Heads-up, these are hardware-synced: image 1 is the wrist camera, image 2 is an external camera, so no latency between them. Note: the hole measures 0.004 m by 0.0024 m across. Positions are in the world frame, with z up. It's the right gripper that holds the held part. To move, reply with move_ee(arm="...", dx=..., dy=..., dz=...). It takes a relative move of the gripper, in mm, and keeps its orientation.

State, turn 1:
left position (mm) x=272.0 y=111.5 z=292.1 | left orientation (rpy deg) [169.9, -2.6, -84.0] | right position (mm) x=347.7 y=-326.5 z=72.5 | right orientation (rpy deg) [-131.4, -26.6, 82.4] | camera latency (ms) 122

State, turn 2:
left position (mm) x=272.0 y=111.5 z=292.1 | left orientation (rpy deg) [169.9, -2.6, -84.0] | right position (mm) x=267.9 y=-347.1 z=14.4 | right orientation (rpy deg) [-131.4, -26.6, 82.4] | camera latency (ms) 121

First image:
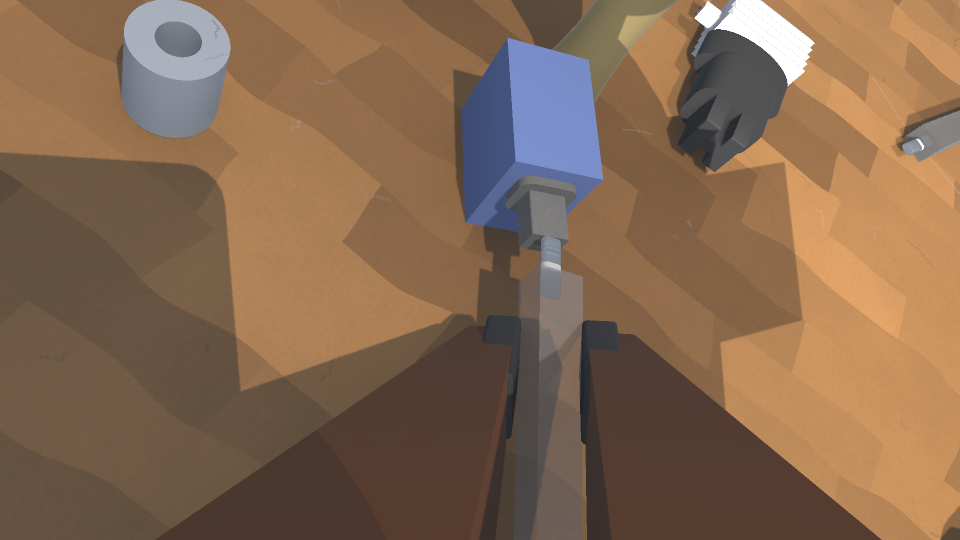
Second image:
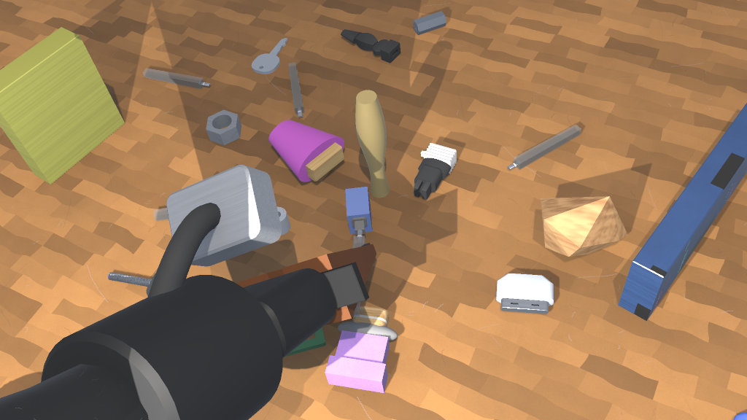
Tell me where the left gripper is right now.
x=272.0 y=111.5 z=292.1
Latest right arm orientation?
[-131.4, -26.6, 82.4]
